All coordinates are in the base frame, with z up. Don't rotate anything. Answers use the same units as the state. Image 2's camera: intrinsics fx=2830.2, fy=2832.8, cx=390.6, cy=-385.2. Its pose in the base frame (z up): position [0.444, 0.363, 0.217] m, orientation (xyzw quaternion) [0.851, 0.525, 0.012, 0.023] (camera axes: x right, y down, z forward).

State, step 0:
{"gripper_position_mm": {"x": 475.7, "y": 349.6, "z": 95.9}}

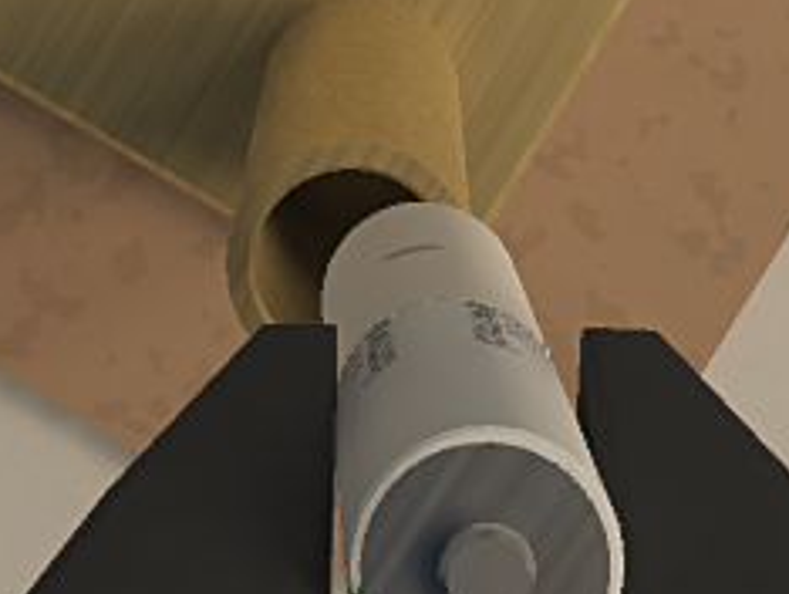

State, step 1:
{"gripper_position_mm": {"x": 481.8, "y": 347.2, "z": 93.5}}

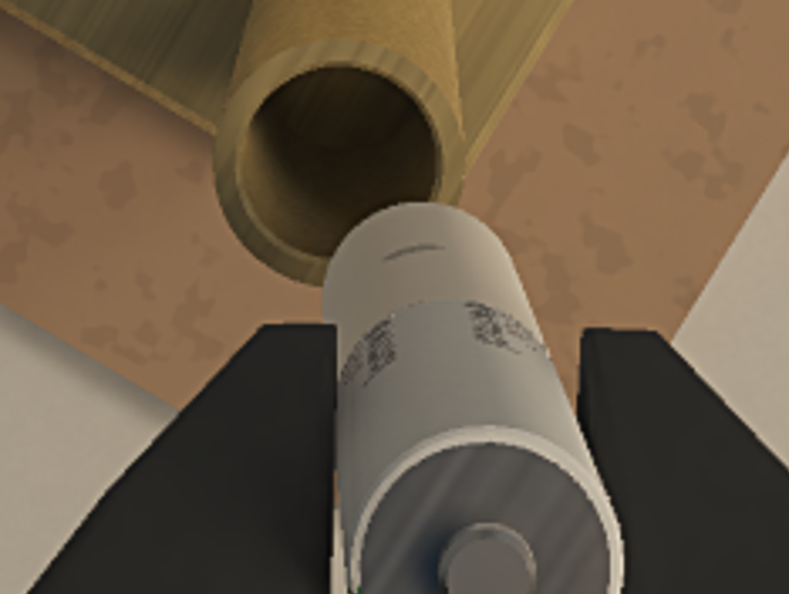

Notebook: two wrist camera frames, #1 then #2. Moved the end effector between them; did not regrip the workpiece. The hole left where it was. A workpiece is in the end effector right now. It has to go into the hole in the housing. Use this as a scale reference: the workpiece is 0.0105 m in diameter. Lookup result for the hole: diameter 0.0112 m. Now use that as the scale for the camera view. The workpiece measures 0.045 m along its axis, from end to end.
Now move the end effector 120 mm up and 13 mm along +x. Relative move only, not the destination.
{"x": 13.0, "y": 0.0, "z": 120.0}
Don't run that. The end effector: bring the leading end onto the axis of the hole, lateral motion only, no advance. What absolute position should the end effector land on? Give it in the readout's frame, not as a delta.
{"x": 475.7, "y": 345.2, "z": 93.5}
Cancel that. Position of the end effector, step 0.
{"x": 475.7, "y": 349.6, "z": 95.9}
